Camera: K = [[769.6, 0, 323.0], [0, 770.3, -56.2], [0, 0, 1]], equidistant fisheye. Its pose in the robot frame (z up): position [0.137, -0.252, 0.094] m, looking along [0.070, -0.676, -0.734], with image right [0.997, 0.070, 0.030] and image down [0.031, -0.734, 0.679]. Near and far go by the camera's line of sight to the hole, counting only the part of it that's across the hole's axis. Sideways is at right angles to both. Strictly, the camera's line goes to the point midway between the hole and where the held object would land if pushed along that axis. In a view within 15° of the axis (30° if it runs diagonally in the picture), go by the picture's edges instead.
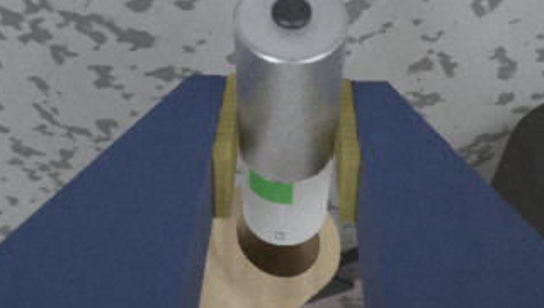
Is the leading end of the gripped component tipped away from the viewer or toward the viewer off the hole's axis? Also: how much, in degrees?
12° away

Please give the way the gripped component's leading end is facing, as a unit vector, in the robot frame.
[0.01, -1.00, 0.01]

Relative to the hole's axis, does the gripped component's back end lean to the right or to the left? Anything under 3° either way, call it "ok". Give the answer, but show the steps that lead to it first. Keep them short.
Leading end at (284, 209)
50 mm back along its center line: (291, 16)
If it were straight, that would be at (427, 35)
The difference has a component of 113.9 px to the left
At about 8.02 px/mm, that's 113.9 / 8.02 = 14.2 mm
Its back end leans asin(14.2 / 50) = 16° that way, so its leading end points to the right
Final answer: left

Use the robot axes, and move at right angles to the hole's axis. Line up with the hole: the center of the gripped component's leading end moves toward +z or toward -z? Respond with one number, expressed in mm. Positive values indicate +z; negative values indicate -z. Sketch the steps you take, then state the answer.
Move to the right ≈ 2.4 mm, along [0.77, -0.27, 0.58]
Move away from the viewer ≈ -0.4 mm, along [0.55, -0.19, -0.81]
z: 2.4 × 0.58 + -0.4 × -0.81 = 1.7 mm
Final answer: 1.7

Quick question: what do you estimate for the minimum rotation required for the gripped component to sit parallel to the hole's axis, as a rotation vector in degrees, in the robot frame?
[0, 0, -20]

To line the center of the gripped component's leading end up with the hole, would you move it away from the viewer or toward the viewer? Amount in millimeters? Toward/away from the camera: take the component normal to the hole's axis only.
0.4 mm toward

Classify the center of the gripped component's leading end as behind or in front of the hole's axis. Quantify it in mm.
0.4 mm behind

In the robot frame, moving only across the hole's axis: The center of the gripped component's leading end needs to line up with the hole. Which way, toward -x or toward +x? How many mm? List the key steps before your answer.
Move to the right ≈ 2.4 mm, along [0.77, -0.27, 0.58]
Move away from the viewer ≈ -0.4 mm, along [0.55, -0.19, -0.81]
x: 2.4 × 0.77 + -0.4 × 0.55 = 1.6 mm
Final answer: 1.6 mm +x

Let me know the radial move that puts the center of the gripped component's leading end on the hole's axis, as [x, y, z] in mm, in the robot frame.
[1.6, -0.6, 1.7]

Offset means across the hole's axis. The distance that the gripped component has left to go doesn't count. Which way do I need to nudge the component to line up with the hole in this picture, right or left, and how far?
Right, 2.4 mm

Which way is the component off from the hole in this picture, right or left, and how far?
Left, 2.4 mm

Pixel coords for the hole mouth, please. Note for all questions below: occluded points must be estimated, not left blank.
(278, 236)

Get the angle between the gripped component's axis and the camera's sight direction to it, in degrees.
28

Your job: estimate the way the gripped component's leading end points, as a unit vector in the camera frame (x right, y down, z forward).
[-0.06, 0.74, 0.67]

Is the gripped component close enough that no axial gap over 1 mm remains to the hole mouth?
no

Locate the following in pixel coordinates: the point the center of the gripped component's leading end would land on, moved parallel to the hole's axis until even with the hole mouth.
(269, 226)
